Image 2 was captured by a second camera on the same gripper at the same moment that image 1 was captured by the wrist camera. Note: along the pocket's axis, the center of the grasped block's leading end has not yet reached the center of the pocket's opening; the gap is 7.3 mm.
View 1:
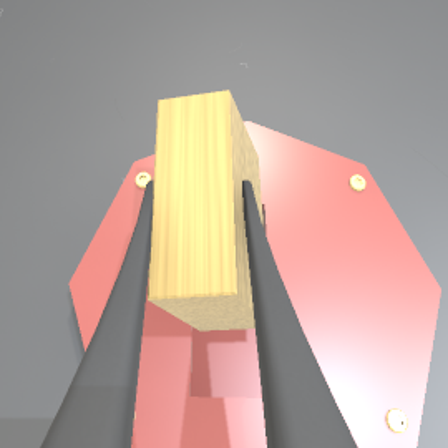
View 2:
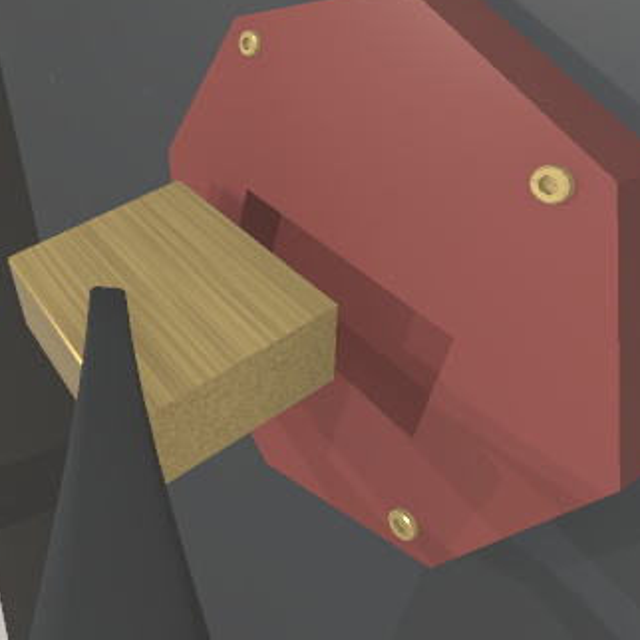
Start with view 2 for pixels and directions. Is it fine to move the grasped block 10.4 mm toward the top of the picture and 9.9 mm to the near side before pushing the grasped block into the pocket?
No. That move goes the wrong way. Tilt the grasped block's rear end 11° toward the top of the picture and 11° to the near side, pivoting on its leading end. Move the grasped block 10.4 mm toward the bottom of the picture and 9.9 mm to the near side. Then slide it straight in.
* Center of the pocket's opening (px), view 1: x=231, y=291
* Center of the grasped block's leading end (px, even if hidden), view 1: x=231, y=237
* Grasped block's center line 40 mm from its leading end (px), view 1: x=198, y=192
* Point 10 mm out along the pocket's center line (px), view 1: x=232, y=284
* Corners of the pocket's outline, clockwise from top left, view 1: x=194, y=203, x=264, y=204, x=275, y=398, x=190, y=396
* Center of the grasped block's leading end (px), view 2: x=250, y=269
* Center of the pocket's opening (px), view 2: x=320, y=300
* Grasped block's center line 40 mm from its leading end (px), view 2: x=93, y=352
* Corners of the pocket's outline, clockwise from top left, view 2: x=247, y=188, x=454, y=338, x=412, y=438, x=228, y=273
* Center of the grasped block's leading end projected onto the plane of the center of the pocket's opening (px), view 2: x=275, y=262
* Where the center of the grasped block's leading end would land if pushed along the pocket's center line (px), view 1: x=230, y=244
